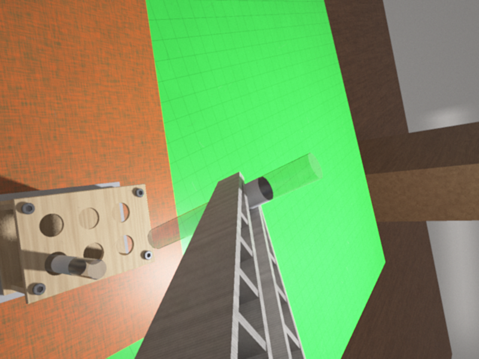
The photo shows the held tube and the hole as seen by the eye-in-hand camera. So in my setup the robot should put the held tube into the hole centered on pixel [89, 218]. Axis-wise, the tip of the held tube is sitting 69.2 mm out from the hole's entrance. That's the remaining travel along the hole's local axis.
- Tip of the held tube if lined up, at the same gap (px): [170, 215]
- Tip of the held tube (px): [155, 239]
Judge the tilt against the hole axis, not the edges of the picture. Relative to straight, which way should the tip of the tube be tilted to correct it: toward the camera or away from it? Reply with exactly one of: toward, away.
away
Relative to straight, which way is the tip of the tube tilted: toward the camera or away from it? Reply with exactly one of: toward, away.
toward
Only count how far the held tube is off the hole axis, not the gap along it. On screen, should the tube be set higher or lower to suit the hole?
higher
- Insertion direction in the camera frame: [-0.77, 0.09, 0.63]
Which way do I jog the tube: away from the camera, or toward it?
away
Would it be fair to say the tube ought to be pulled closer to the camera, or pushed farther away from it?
pushed
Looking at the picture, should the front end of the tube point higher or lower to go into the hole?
higher
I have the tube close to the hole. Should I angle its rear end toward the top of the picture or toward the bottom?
Bottom
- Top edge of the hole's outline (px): [89, 207]
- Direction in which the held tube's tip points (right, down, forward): [-0.78, 0.39, 0.49]
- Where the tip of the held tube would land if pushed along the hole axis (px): [74, 236]
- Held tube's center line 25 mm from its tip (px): [199, 218]
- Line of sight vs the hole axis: 27 degrees
